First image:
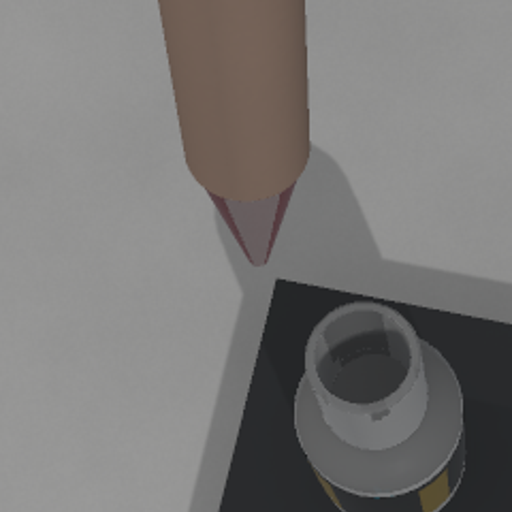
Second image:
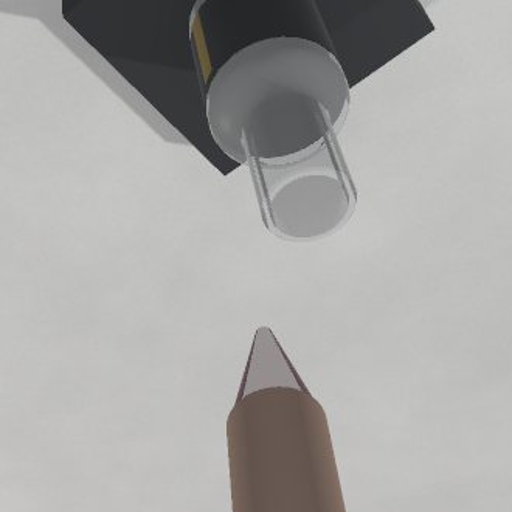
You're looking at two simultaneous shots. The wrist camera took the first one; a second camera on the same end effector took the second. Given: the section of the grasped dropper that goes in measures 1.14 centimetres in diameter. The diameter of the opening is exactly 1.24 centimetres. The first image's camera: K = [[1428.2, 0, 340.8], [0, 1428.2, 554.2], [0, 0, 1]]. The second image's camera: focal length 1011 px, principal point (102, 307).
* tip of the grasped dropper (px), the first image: (258, 257)
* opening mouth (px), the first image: (362, 356)
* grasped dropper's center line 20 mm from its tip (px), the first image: (247, 151)
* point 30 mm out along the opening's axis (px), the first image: (339, 276)
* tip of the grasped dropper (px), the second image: (263, 333)
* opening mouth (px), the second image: (309, 207)
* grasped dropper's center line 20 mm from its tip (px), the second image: (275, 422)
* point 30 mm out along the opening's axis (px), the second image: (353, 346)
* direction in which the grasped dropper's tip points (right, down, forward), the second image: [0.05, -0.55, 0.84]
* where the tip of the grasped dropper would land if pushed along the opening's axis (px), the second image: (241, 234)
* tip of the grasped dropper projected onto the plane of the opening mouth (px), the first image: (284, 318)
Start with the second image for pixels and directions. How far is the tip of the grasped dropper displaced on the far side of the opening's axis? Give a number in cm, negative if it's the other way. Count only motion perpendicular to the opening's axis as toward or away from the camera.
+0.16
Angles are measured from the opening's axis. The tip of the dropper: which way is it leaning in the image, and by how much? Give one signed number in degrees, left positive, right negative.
-2°
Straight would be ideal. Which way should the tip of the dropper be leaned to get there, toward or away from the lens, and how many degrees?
Toward the lens, 12°
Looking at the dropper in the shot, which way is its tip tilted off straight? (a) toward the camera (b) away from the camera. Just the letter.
b
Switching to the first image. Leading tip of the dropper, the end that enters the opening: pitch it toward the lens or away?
Away
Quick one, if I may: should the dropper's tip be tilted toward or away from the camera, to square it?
Away
